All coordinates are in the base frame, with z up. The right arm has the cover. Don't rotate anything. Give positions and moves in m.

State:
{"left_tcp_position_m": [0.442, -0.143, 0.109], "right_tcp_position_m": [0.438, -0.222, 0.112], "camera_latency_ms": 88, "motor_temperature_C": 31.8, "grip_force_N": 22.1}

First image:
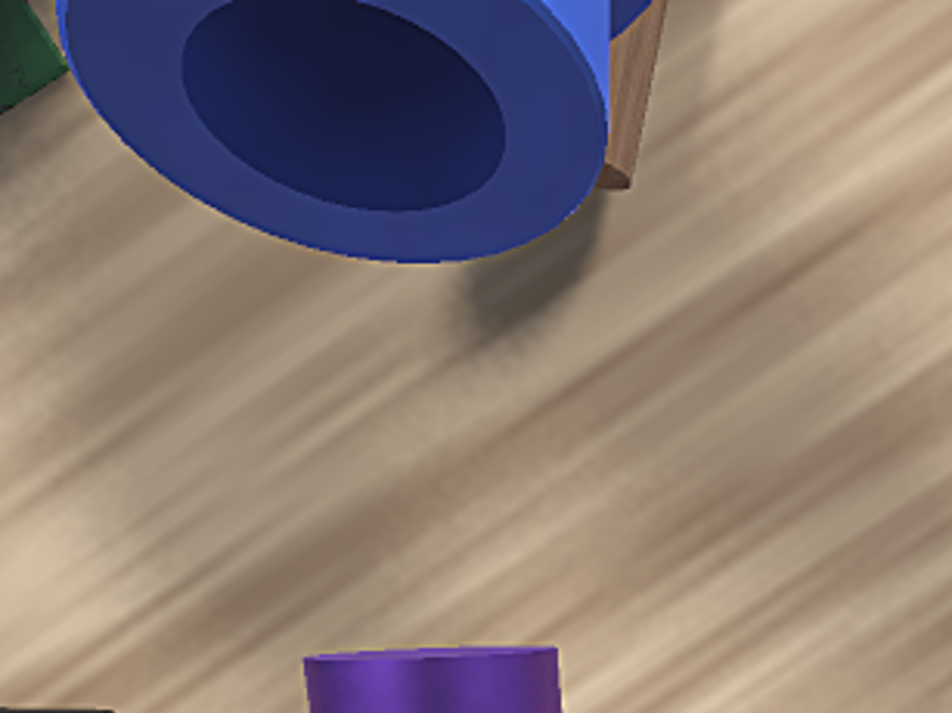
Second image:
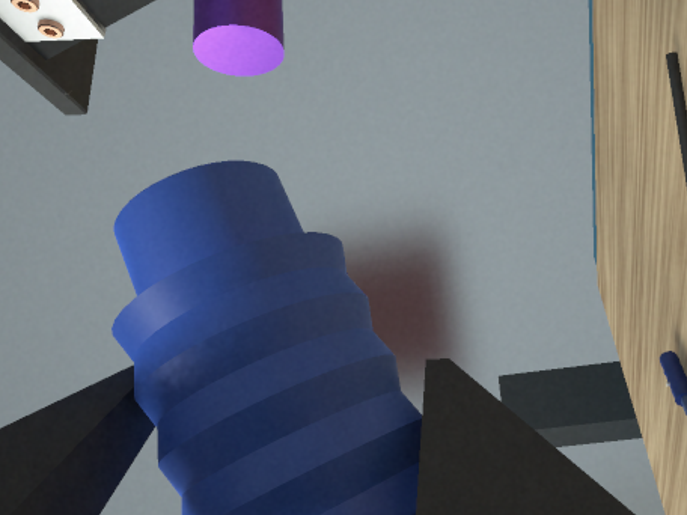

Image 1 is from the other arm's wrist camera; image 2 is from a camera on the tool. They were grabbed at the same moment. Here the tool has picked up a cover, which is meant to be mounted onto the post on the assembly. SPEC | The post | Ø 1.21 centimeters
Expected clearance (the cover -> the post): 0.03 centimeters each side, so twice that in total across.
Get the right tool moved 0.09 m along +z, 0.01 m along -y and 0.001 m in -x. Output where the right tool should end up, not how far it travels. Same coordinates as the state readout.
[0.437, -0.232, 0.202]
